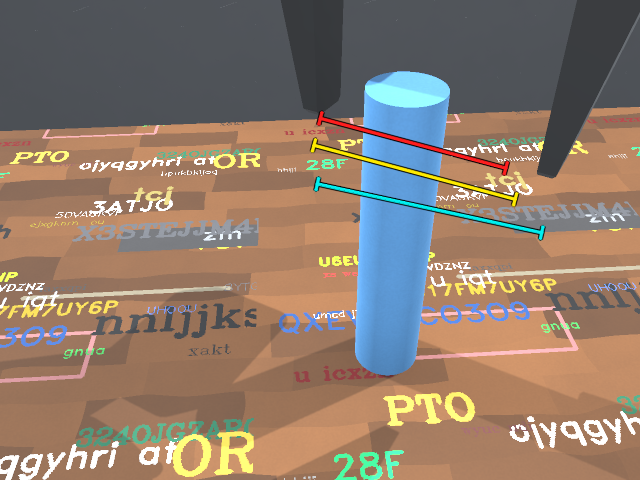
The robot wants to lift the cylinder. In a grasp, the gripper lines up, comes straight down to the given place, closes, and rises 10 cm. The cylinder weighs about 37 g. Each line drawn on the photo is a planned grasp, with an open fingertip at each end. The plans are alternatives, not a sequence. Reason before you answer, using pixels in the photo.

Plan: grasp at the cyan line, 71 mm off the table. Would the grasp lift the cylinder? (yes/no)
Open fingertips: (317, 183) and (541, 232)
Way in: clear.
The fingers overlap it by 32 mm from their tips.
Width at the pads: 25 mm
Once gripped, the pads press on it head-on.
Weight: about 37 g
Center of mass: (394, 241), 6 mm horizontally from the middle of where it's gripped
The pads can hold that.
Answer: yes

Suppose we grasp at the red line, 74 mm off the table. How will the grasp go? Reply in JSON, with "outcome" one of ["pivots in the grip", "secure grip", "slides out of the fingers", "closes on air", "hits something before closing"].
Open fingertips: (320, 118) and (505, 168)
Way in: clear.
Between the pads: nothing. They close 5 mm to the side of it.
Answer: {"outcome": "closes on air"}
